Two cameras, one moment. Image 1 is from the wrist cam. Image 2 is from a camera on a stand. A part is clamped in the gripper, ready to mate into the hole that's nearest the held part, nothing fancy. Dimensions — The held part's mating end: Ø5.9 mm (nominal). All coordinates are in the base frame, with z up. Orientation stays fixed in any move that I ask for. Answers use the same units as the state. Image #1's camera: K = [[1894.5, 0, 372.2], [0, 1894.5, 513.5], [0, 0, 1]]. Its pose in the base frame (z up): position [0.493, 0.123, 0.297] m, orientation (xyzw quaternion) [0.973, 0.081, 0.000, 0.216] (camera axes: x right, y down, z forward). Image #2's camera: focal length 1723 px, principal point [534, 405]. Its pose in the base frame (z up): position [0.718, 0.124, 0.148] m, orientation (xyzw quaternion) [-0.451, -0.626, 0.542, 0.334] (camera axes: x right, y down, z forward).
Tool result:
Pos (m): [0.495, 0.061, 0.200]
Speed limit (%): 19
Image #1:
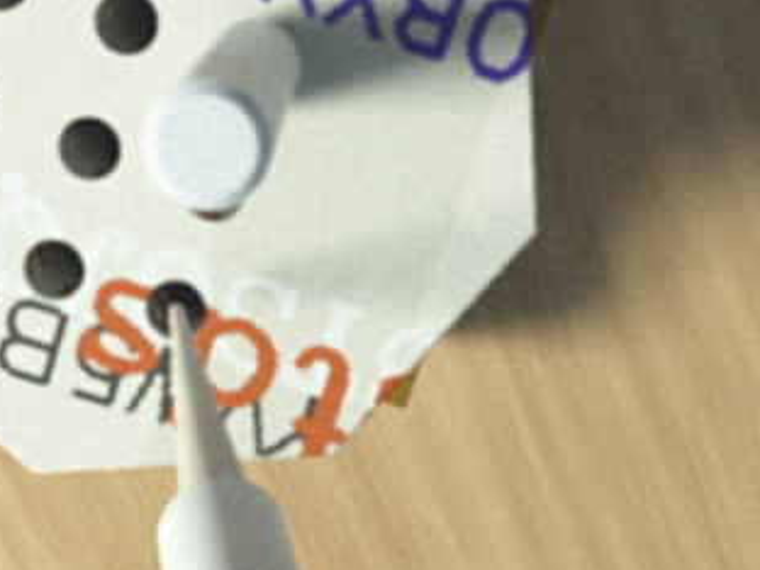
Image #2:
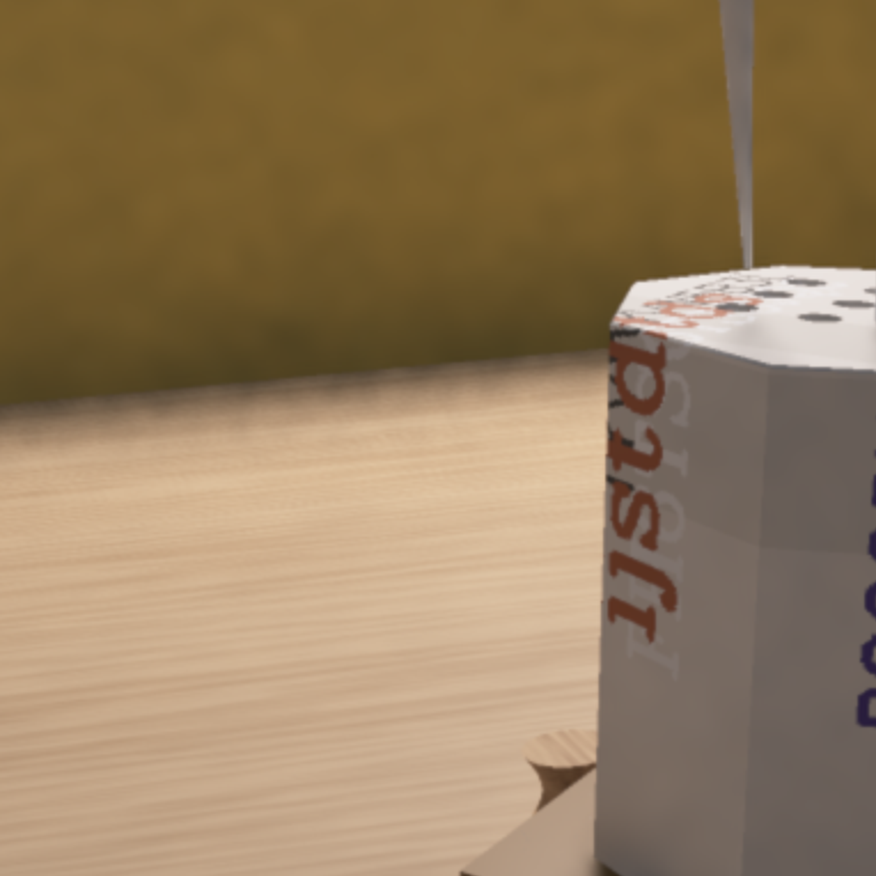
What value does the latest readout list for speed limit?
19%
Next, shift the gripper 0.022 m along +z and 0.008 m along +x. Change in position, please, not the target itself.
[0.008, 0.000, 0.022]
